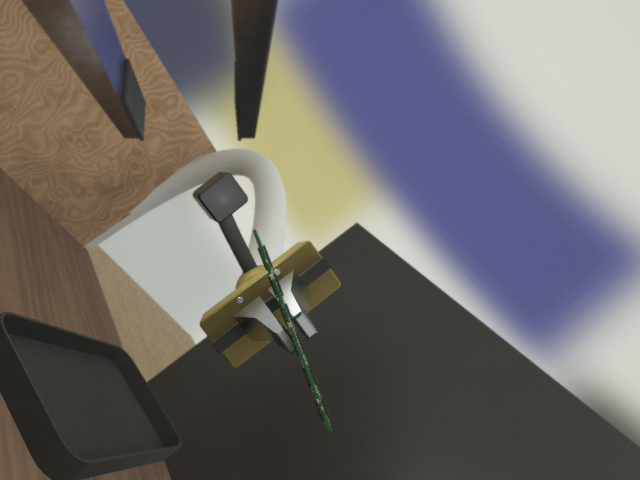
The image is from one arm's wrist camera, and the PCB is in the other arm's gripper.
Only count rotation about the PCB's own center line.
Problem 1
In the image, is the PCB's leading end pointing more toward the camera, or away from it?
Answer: Toward

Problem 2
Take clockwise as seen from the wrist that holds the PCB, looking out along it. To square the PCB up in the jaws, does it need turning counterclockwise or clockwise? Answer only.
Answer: Clockwise
